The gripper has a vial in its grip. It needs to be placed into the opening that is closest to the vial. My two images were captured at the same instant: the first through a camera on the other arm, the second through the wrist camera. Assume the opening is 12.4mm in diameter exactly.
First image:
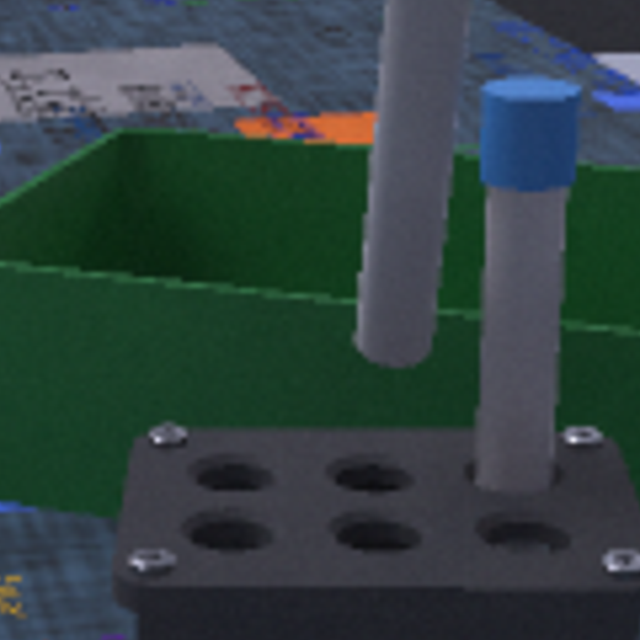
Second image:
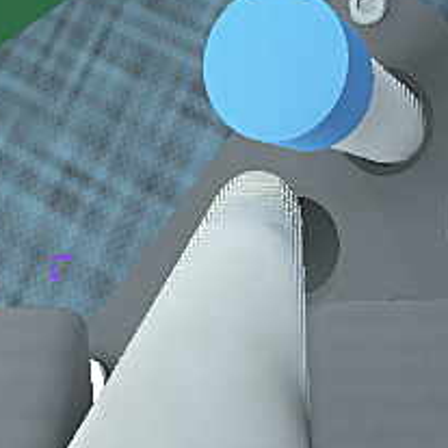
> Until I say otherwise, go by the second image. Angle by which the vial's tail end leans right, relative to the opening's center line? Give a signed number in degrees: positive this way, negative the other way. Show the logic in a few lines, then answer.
Leading end at [256, 220]
50 mm back along its center line: [227, 334]
If it were straight, that would be at [68, 223]
The difference has a component of 156.2 px right
At about 12.41 px/mm, that's 156.2 / 12.41 = 12.6 mm
Its tail end leans asin(12.6 / 50) = 15° that way, so its leading end points left
Final answer: +15
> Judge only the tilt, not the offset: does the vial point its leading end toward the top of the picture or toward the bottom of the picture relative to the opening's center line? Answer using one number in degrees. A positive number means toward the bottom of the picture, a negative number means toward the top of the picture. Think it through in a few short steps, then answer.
Leading end at [256, 220]
50 mm back along its center line: [227, 334]
If it were straight, that would be at [68, 223]
The difference has a component of 110.8 px toward the bottom of the picture
At about 15.56 px/mm, that's 110.8 / 15.56 = 7.1 mm
Its tail end leans asin(7.1 / 50) = 8° that way, so its leading end points toward the top of the picture
Final answer: -8
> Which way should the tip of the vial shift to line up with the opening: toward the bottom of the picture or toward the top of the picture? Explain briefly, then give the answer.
Leading end at [256, 220], opening at [295, 245]
Gap along the axis ≈ 19.6 mm
Pushed straight in, it lands at [295, 219]
Its miss has a component of 25.5 px toward the top of the picture
Scale that way ≈ 7.92 px/mm
Offset = 25.5 / 7.92 = 3.2 mm
Final answer: down
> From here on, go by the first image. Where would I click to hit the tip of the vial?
[393, 346]
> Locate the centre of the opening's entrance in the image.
[374, 472]
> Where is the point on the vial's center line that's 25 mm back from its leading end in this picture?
[407, 205]
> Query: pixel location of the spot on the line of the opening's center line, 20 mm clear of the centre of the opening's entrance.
[377, 348]
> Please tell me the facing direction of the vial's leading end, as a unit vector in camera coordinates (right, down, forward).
[-0.03, 0.78, 0.62]
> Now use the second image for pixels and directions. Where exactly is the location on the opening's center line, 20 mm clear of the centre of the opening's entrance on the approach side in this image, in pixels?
[254, 249]
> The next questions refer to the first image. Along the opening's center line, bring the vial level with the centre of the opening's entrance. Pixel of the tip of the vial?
[390, 467]
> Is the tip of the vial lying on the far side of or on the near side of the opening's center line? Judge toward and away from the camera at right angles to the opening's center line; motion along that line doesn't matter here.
far side
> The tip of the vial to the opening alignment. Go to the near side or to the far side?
near side
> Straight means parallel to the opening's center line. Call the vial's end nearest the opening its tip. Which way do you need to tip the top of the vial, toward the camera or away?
away
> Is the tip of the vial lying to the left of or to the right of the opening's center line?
right
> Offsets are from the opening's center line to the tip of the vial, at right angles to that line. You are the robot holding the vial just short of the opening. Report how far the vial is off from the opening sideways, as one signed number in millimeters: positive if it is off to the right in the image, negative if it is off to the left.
+2.4 mm
